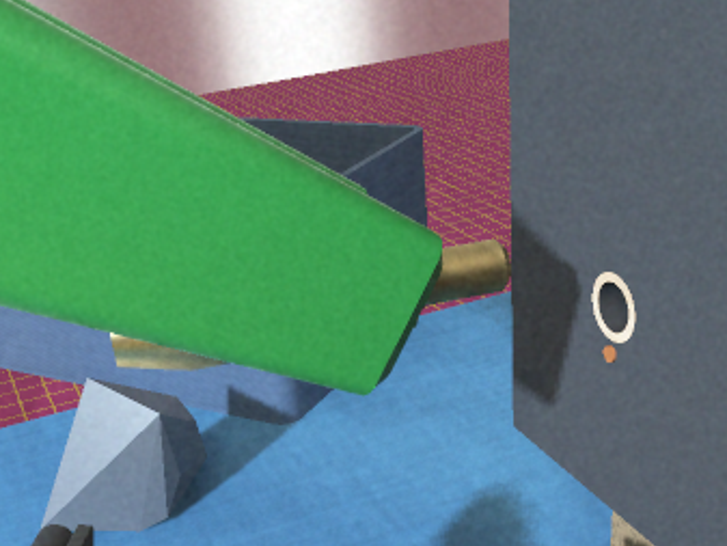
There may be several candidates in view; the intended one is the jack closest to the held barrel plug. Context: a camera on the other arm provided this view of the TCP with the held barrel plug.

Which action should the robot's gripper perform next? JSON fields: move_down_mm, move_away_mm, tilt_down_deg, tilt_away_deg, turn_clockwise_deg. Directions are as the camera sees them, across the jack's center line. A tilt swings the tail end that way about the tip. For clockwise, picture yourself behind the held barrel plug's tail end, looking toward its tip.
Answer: {"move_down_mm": 7.5, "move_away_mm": 3.8, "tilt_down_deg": 4, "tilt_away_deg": -6, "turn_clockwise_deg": 0}
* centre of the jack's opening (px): [613, 307]
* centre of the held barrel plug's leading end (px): [504, 264]
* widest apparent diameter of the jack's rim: 53 px
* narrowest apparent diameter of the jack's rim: 29 px
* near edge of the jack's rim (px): [627, 304]
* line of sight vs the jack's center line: 58°
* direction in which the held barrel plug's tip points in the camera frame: [0.96, -0.20, 0.19]
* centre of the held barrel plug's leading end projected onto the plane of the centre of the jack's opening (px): [616, 236]
